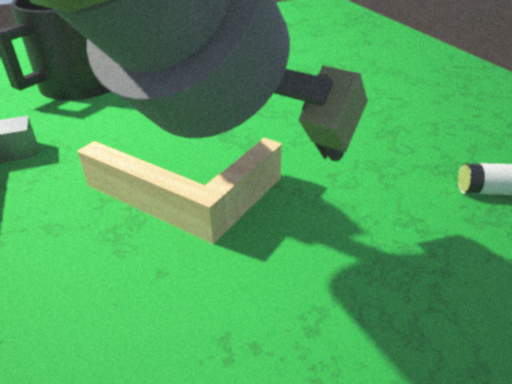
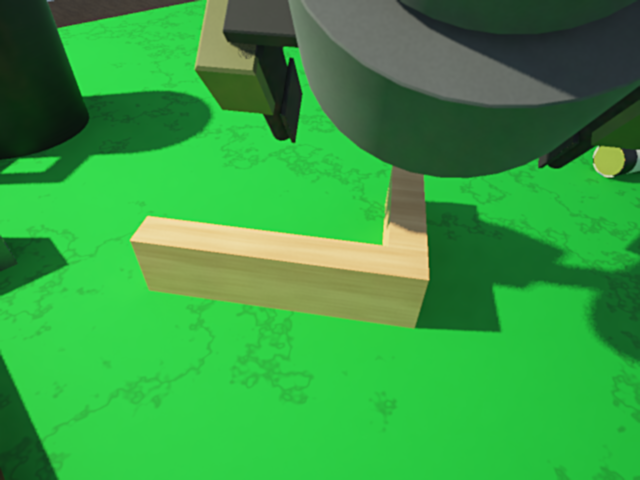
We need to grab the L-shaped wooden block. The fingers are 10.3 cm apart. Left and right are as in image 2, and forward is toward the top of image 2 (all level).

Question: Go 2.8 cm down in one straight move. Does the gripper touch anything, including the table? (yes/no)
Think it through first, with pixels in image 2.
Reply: Path of the gripper's tip: [416, 129] to [405, 183]
Height above the table: 5.4 cm to 2.6 cm
Nothing is in the way.
Answer: no
